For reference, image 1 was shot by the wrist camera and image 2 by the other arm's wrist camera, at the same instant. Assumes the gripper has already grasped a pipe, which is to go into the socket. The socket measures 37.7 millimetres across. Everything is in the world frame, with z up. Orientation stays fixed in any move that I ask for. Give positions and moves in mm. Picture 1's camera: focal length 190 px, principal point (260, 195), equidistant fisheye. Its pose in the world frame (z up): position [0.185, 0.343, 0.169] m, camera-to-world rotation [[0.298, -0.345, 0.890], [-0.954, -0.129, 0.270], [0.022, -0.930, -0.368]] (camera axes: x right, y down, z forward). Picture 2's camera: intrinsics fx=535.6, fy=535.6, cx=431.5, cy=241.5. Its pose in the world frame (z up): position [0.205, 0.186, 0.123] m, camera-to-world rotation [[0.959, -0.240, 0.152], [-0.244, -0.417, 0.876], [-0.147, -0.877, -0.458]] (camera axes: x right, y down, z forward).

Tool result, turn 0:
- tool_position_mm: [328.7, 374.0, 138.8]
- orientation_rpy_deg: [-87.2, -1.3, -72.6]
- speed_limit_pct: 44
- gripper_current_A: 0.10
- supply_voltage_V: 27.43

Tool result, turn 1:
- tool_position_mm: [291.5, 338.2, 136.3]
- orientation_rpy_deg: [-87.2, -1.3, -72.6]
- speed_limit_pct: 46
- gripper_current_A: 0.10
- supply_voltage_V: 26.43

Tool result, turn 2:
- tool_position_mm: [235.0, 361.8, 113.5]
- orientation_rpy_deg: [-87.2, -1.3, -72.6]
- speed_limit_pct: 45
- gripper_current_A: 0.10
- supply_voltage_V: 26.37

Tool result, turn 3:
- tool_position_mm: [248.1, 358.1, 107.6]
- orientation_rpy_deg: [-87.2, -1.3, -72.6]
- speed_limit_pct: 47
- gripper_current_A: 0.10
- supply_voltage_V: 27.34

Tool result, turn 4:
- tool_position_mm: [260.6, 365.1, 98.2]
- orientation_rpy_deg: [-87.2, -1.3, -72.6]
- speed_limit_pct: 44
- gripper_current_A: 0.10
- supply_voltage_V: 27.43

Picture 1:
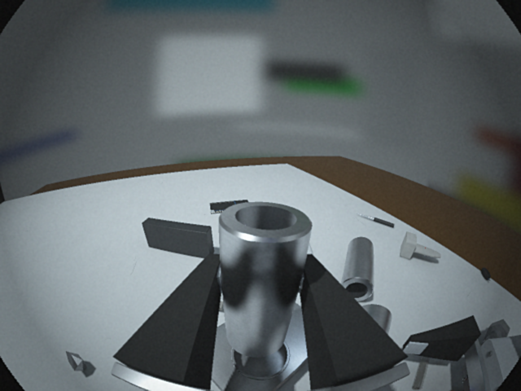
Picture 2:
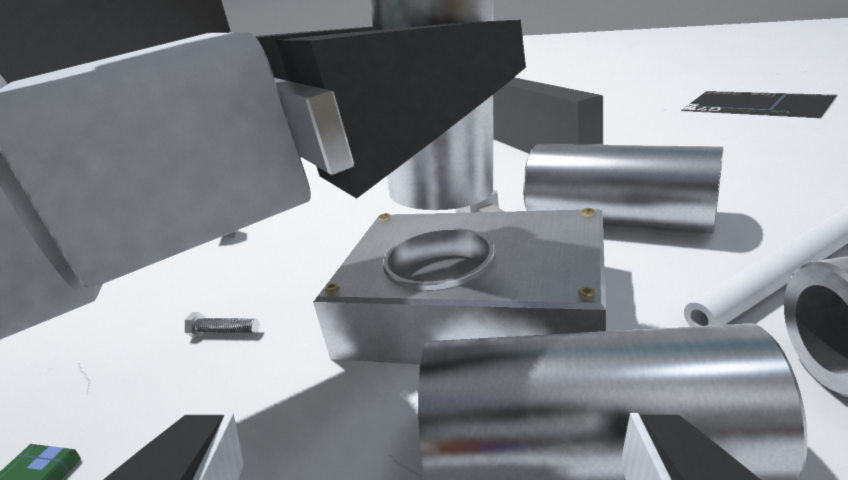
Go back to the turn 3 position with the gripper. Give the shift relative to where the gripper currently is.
[-12.5, -7.0, 9.4]
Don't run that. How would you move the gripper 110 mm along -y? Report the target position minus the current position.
[0.0, -110.0, 0.0]
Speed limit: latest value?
44%
